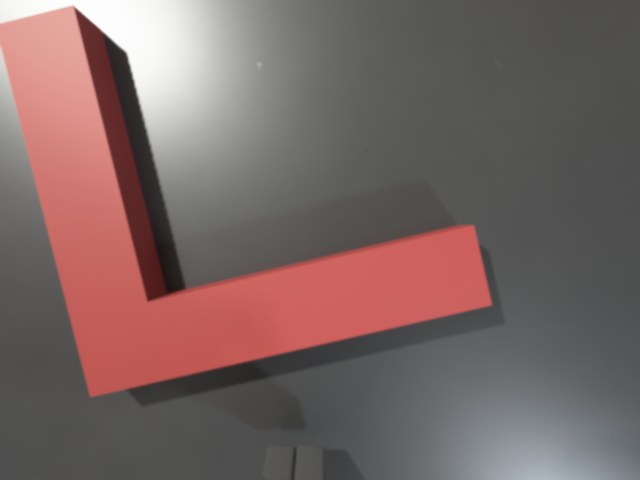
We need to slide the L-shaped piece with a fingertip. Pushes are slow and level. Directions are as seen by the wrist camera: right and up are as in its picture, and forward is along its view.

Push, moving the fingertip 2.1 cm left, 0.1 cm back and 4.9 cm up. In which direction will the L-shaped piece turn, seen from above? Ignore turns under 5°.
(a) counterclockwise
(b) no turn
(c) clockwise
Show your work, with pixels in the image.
The push goes from (296, 454) to (228, 302).
In the image, it goes mostly up.
The center of mass is at (199, 248).
The push's line passes through the center of mass.
Pushing up, through the center of mass, slides it with almost no turn.
Answer: b

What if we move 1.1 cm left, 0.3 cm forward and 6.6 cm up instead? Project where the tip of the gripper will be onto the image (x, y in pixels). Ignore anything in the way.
(262, 246)
